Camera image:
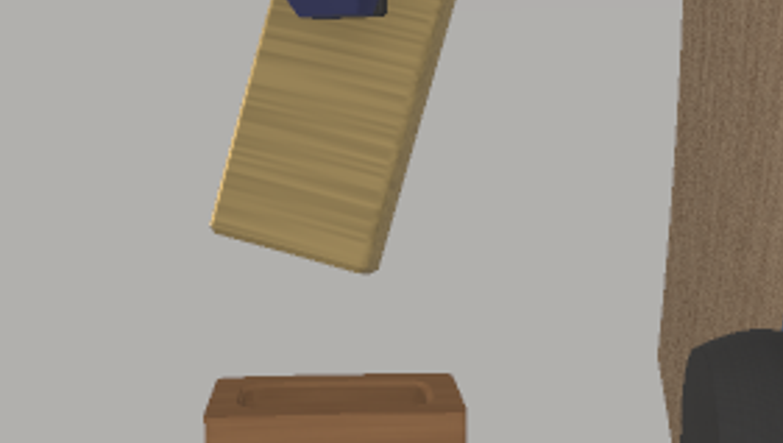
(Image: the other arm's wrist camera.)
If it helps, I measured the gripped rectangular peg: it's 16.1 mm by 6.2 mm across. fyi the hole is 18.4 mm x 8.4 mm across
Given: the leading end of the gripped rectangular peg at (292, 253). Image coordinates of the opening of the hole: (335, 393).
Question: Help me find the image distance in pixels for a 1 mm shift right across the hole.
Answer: 10.1

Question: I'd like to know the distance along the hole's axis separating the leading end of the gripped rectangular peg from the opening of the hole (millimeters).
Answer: 14.1

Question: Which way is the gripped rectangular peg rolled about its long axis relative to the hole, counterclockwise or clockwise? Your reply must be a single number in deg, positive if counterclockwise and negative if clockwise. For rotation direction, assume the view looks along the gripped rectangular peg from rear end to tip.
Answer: -18.3

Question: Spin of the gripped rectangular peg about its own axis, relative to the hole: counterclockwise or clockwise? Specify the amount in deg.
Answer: 18.3 degrees clockwise

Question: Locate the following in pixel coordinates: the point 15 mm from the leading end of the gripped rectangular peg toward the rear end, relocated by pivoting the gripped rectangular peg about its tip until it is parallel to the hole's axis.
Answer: (287, 97)

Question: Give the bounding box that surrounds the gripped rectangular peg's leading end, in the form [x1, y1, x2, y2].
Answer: [213, 233, 371, 274]

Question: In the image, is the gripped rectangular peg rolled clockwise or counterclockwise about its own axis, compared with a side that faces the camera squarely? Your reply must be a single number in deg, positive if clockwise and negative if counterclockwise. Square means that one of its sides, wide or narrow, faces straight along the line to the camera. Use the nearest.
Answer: 18.7

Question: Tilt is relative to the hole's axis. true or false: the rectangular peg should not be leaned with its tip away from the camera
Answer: false

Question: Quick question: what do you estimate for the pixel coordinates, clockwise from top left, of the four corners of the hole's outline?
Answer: (245, 384), (424, 381), (431, 403), (238, 407)

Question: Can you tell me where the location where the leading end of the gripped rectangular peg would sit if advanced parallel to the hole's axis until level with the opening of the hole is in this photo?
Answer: (296, 393)

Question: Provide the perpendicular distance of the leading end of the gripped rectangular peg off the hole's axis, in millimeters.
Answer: 3.8
